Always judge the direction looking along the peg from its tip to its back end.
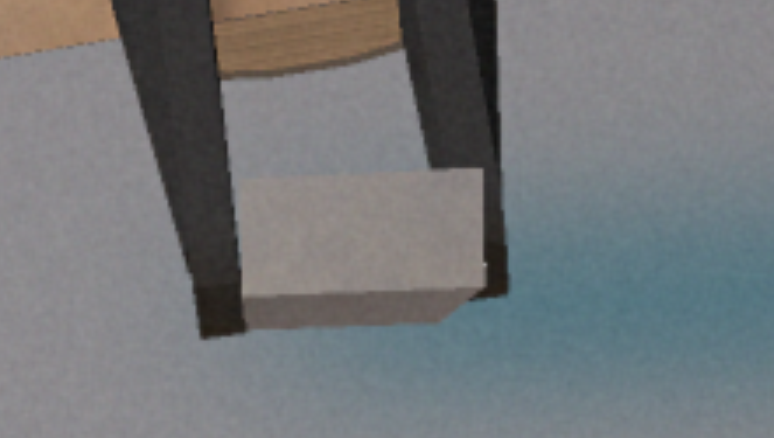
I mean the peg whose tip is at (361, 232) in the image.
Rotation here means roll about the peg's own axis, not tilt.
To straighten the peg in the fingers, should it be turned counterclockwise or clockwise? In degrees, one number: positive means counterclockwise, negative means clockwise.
6
